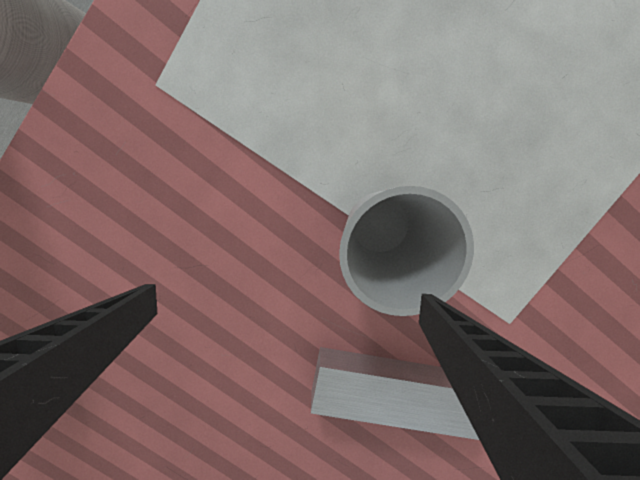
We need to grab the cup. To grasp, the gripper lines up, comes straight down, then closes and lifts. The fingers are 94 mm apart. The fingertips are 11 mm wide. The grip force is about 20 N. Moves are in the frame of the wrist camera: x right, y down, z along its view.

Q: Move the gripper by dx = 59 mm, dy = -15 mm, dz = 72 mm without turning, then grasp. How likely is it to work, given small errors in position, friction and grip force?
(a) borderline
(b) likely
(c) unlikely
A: b
